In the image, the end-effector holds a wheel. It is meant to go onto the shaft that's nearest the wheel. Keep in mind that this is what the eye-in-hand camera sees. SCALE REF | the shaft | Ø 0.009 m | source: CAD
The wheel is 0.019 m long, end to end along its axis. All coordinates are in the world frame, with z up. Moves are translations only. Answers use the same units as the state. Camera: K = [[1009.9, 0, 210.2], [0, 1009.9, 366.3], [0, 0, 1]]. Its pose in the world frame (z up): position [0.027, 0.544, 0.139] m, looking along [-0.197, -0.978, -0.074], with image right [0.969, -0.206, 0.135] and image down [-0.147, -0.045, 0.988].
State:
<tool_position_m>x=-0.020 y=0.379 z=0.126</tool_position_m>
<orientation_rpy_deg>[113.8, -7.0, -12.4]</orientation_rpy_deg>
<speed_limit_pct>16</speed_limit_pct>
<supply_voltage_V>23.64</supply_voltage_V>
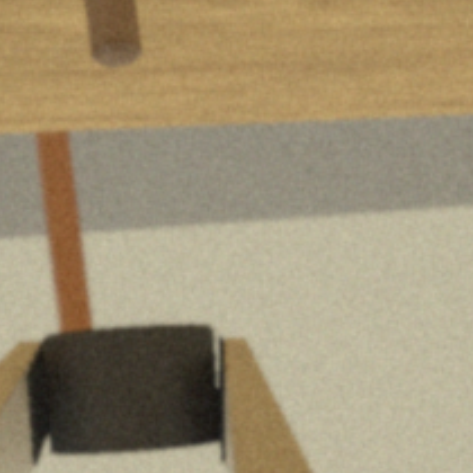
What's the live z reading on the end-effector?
0.126 m

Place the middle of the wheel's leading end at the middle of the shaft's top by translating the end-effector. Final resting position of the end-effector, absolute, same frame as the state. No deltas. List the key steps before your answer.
Now at x=-0.020 y=0.379 z=0.126
Move by x=0.003 y=-0.006 z=-0.048
x: -0.020 + 0.003 = -0.017
y: 0.379 - 0.006 = 0.373
z: 0.126 - 0.048 = 0.078
=> x=-0.017 y=0.373 z=0.078

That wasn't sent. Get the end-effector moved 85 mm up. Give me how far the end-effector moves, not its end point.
x=0.000 y=0.000 z=0.085
